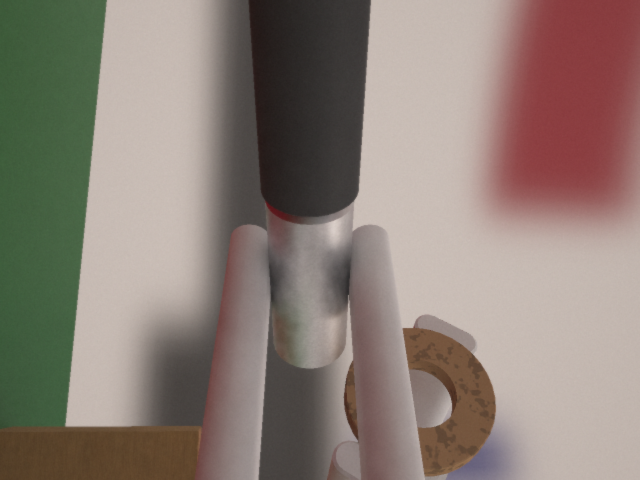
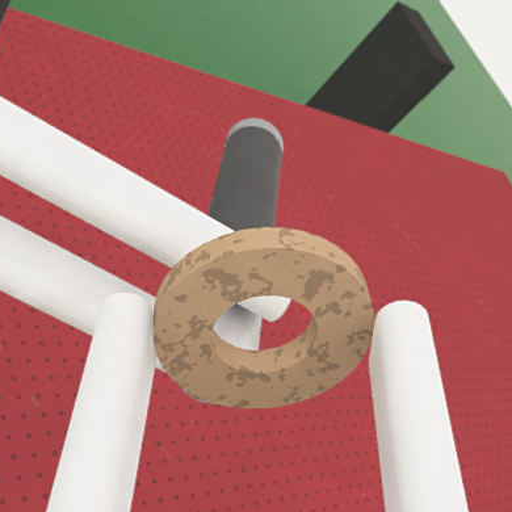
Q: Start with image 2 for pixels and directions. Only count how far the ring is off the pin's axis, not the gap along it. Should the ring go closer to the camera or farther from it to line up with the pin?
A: Farther
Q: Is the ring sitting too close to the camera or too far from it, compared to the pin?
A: Too close
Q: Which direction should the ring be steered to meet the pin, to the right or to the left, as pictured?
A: It should be steered to the left.
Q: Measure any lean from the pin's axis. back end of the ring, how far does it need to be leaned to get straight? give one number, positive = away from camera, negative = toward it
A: -6.2°
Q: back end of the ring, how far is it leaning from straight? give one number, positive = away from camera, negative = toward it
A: +6.2°
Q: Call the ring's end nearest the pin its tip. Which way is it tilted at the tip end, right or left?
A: left
